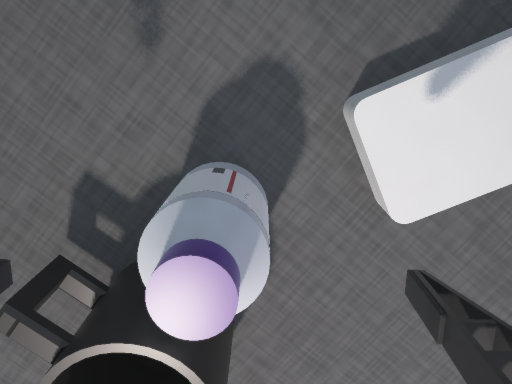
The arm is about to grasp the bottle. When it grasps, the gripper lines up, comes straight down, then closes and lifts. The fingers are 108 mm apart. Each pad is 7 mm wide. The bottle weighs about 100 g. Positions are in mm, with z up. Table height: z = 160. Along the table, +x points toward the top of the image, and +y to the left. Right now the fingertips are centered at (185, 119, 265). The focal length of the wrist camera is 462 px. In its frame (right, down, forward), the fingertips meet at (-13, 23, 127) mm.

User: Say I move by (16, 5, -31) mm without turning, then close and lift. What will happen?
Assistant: The fingers miss it, and close on air.
